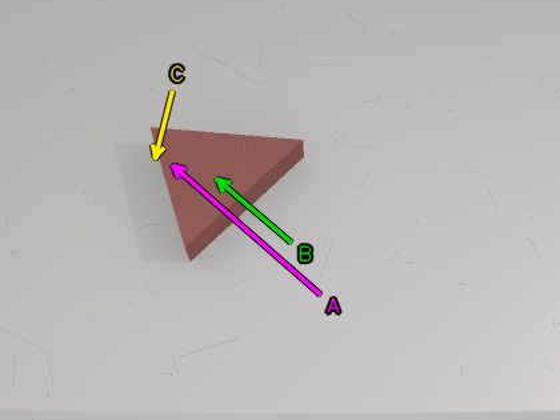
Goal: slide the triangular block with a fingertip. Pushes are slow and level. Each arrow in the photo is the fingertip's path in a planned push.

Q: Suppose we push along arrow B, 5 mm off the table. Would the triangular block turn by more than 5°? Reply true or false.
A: false
